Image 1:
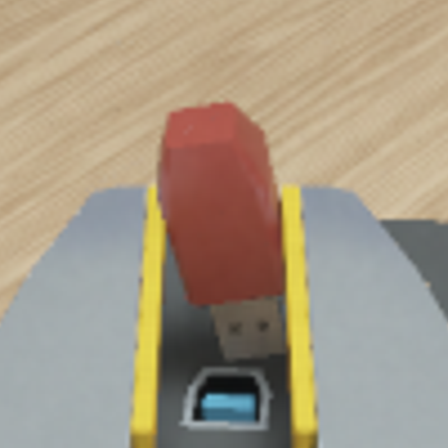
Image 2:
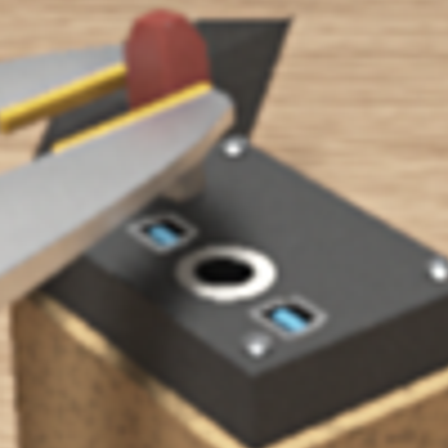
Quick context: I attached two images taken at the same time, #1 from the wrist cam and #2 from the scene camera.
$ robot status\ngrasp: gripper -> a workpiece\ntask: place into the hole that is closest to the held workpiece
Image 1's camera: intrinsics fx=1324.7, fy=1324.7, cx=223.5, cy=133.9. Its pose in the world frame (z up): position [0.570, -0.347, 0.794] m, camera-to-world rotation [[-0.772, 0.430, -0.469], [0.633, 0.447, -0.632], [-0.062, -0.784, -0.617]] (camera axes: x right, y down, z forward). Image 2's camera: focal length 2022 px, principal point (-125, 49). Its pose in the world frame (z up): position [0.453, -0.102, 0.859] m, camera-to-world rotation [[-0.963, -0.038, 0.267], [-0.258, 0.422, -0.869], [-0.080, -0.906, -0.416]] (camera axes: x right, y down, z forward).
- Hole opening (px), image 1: (228, 397)
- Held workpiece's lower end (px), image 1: (256, 336)
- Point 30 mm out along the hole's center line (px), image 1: (212, 229)
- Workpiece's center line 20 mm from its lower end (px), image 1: (226, 222)
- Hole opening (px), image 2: (164, 231)
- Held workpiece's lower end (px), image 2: (182, 190)
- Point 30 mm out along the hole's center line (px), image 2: (160, 92)
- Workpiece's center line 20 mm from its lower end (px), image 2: (169, 92)
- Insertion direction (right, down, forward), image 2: [0.08, 0.91, 0.42]
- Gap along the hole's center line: 10 mm
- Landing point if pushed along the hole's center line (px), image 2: (183, 238)
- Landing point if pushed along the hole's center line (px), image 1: (260, 390)

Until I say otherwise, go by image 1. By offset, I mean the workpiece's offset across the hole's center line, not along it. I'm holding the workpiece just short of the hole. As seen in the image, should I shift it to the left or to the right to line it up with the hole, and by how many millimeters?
To the left, 4 mm

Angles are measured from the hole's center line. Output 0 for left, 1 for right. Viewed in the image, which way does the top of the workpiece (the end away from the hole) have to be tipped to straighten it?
1

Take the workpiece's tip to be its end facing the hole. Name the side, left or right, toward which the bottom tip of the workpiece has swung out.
right

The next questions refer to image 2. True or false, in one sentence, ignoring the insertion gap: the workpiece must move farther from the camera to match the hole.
True, it must move farther from the camera.
